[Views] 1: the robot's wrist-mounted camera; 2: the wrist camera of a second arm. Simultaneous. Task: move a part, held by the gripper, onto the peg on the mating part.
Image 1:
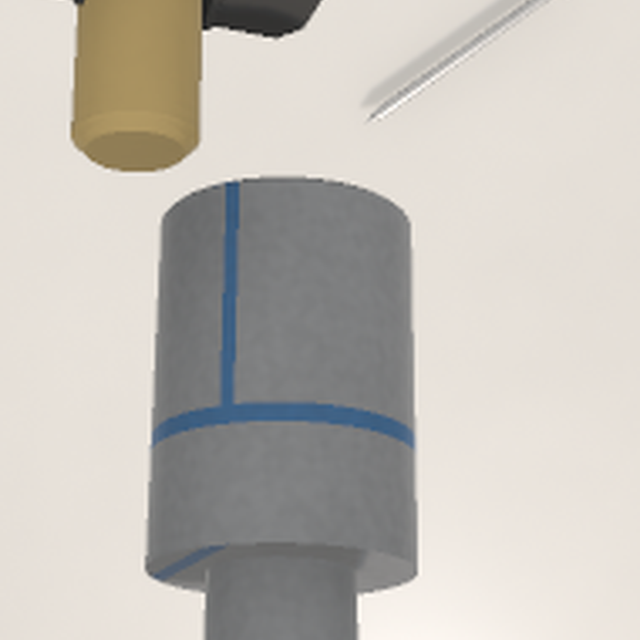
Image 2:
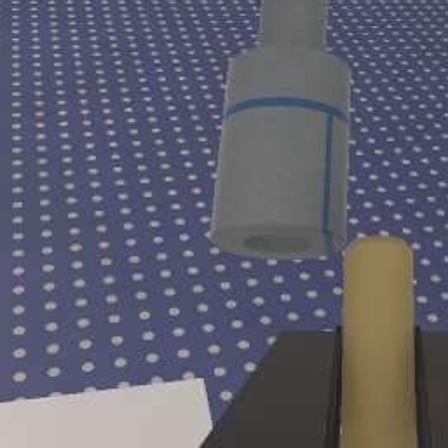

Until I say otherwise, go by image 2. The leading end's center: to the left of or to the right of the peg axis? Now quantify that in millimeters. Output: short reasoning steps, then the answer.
Leading end at [277, 243], peg at [378, 242]
Gap along the axis ≈ 1.0 mm
Pushed straight on, it lands at [277, 252]
Its miss has a component of 100.6 px to the left
Scale that way ≈ 8.82 px/mm
Offset = 100.6 / 8.82 = 11.4 mm
Answer: Left, 11.4 mm

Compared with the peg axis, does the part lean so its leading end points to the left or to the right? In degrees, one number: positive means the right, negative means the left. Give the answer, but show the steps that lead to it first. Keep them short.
Leading end at [277, 243]
20 mm back along its center line: [289, 83]
If it were straight, that would be at [286, 82]
The difference has a component of 2.3 px to the right
At about 7.85 px/mm, that's 2.3 / 7.85 = 0.3 mm
Its back end leans asin(0.3 / 20) = 1° that way, so its leading end points to the left
Answer: -1

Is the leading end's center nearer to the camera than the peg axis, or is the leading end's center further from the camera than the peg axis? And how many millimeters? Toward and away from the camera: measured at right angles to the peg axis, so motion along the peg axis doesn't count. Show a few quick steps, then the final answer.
Image 2: leading end at [277, 243], peg at [378, 242]
Image 1: leading end at [286, 224], peg at [135, 152]
Let g be the gap along the axis, d the offset away from image 2's camera, and s the offset to the right in image 2
s ≈ -11.4 mm
In image 2 it looks -0.2 mm out along the axis: 0.97 g - 0.23 d - 0.01 s = -0.2
In image 1 it looks 4.3 mm out along the axis: 0.91 g + 0.4 d - 0.11 s = 4.3
Solving: g = 1.0 mm, d = 5.4 mm
Answer: Further, 5.4 mm
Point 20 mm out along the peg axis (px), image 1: [123, 490]
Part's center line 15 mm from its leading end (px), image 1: [283, 459]
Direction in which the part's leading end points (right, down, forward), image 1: [0.01, -0.90, 0.44]
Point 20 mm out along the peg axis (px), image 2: [378, 75]
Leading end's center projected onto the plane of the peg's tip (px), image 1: [286, 210]
